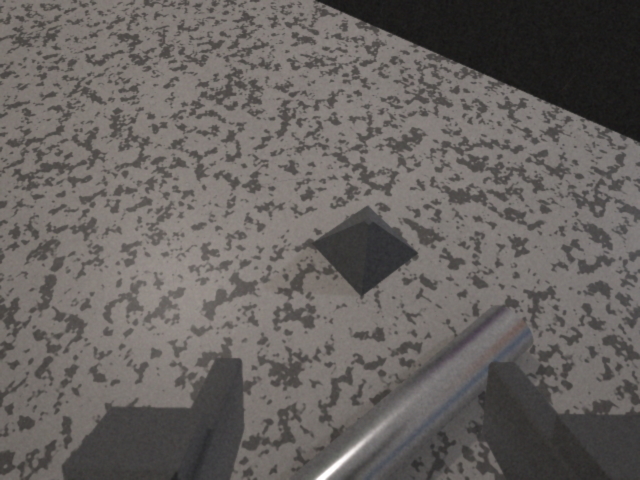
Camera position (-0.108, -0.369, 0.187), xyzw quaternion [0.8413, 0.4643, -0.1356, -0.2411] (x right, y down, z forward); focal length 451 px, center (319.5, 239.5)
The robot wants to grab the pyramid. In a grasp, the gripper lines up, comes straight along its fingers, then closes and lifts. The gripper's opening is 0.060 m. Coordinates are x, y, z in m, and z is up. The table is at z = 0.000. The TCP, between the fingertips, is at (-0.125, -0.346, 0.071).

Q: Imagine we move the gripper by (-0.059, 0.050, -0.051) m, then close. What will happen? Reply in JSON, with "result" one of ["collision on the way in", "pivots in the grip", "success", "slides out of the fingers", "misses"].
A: {"result": "misses"}
